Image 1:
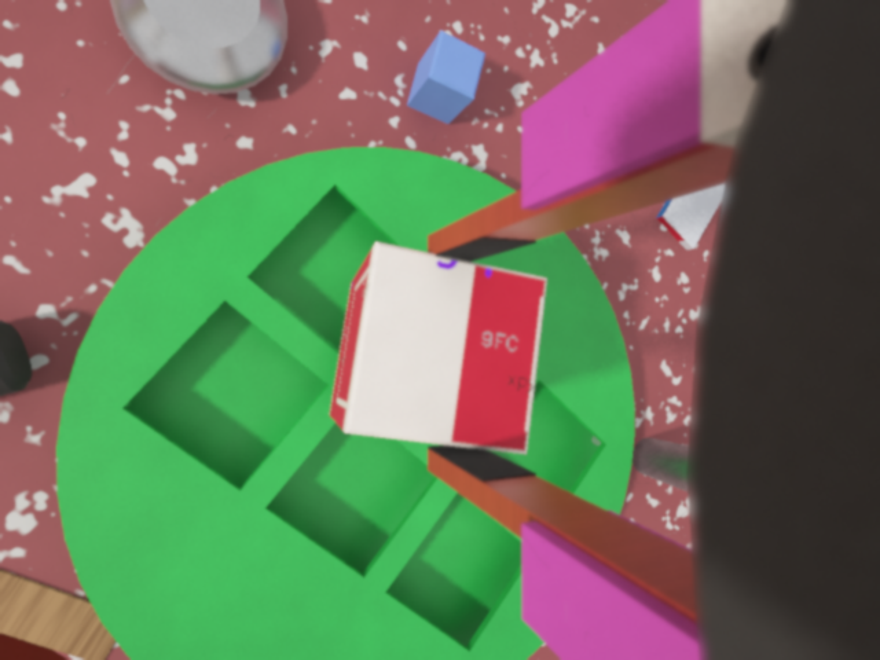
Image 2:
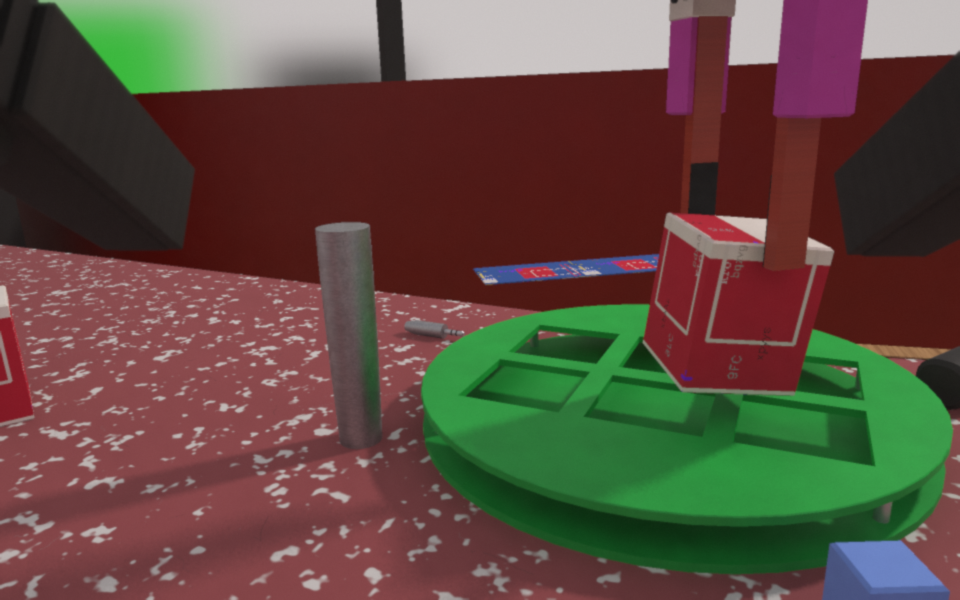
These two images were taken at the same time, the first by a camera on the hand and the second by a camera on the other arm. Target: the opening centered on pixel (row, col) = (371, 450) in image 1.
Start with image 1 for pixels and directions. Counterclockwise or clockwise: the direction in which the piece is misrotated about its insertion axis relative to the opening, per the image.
counterclockwise
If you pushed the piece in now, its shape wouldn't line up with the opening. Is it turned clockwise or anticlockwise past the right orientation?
It's turned anticlockwise past it.
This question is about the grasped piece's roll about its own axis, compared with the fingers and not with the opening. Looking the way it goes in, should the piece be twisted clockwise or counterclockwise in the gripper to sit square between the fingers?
It should be twisted counterclockwise in the gripper.
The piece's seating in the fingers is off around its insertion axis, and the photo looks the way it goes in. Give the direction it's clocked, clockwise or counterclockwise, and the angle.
clockwise, 10°
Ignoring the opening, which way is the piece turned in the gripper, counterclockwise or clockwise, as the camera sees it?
It's turned clockwise in the gripper.
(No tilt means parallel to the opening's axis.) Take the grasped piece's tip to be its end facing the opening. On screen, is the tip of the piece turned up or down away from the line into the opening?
down
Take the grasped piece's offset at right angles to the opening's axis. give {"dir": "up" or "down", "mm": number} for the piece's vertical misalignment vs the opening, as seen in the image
{"dir": "up", "mm": 2}
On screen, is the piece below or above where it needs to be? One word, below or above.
above
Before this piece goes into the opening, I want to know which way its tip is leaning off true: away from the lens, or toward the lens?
Away from the lens
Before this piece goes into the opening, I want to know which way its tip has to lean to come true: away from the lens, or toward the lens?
Toward the lens
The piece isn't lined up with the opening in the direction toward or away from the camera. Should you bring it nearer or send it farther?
Farther
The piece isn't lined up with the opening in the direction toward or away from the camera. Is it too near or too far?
Too near
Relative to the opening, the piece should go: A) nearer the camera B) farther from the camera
B
